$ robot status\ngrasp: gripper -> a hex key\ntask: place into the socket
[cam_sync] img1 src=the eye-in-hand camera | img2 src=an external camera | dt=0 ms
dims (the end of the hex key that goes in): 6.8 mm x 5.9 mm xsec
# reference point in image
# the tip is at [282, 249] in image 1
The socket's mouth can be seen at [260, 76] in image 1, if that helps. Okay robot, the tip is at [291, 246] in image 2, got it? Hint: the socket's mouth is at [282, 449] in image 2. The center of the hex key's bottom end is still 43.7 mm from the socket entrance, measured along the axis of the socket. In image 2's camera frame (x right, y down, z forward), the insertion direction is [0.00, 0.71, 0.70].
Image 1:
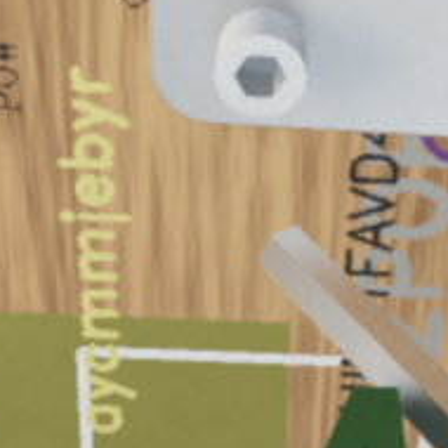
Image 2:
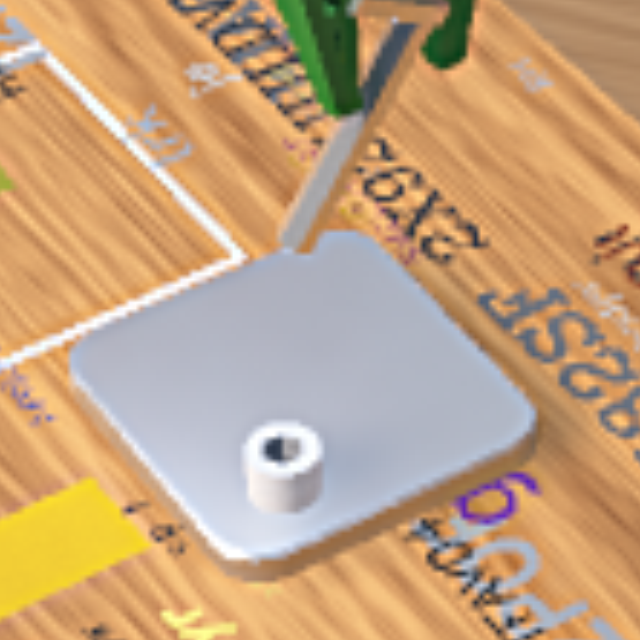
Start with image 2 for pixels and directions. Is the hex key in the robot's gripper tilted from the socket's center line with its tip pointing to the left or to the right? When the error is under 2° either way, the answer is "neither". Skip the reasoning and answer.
Left

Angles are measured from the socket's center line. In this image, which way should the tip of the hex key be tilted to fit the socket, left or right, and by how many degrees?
Right, 28.8 degrees

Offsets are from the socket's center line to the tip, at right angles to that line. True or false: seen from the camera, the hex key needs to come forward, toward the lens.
True

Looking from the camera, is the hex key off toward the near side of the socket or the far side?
Far side

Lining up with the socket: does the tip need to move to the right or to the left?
Left

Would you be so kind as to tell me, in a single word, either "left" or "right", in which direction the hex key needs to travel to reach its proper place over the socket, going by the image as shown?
left

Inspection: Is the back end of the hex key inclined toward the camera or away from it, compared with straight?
The back end is inclined 15.3° away from the camera.

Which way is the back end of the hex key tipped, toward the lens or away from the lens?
Away from the lens

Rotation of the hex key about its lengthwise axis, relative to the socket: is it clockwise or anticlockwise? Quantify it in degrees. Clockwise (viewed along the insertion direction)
Anticlockwise, 3.8°

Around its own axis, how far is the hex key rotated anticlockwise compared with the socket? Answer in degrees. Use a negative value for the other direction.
+3.8

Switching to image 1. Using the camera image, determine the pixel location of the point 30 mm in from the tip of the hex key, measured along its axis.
[441, 412]

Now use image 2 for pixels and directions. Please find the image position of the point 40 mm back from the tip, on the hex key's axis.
[402, 39]

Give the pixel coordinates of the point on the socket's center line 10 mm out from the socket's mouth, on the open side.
[279, 406]

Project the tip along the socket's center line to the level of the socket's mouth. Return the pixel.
[303, 439]

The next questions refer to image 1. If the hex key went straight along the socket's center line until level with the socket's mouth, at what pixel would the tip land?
[290, 77]

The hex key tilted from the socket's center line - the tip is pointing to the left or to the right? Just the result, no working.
Left

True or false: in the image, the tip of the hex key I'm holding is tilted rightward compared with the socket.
False

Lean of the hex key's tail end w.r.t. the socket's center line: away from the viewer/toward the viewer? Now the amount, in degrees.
Away, 1.3°
